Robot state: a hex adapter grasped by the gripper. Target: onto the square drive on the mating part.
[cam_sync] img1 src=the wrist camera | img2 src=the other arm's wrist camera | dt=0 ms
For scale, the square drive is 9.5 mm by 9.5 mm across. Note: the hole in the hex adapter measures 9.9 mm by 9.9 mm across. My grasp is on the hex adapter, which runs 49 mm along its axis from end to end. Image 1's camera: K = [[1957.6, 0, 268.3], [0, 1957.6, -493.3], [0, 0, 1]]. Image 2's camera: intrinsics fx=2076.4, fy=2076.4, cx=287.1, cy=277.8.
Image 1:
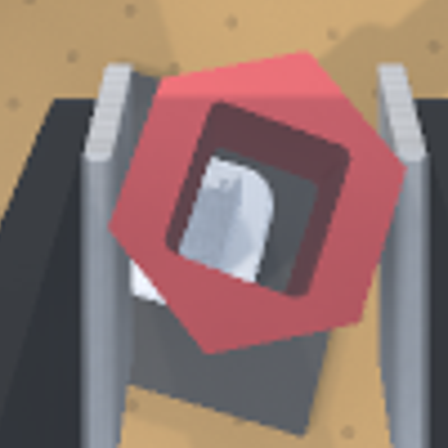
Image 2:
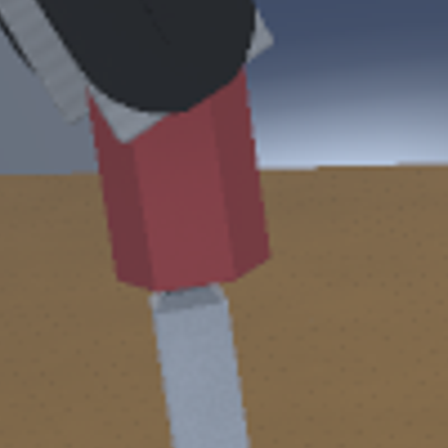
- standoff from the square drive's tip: 3.4 mm
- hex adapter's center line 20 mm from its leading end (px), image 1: (252, 213)
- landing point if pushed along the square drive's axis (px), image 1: (248, 221)

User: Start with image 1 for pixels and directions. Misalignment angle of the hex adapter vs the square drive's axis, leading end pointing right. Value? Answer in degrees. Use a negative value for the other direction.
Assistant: -0.5
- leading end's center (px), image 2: (194, 270)
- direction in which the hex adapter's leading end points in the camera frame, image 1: [-0.02, 0.37, 0.93]

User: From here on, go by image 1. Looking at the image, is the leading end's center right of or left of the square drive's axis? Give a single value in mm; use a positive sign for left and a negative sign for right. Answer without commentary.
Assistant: -6.3

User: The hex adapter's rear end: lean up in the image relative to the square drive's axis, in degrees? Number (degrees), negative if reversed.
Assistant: -0.2
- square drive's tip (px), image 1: (178, 213)
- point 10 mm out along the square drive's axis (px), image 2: (174, 212)
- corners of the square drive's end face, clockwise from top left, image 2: (154, 284), (212, 274), (218, 288), (158, 298)
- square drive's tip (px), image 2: (186, 286)
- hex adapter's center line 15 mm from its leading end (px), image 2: (176, 155)
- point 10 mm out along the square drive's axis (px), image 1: (174, 208)
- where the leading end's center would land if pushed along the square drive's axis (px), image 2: (198, 296)
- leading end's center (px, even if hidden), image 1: (248, 220)

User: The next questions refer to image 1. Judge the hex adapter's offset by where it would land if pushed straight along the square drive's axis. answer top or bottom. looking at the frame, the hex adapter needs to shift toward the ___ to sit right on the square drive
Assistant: top

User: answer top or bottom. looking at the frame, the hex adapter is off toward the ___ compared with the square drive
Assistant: bottom
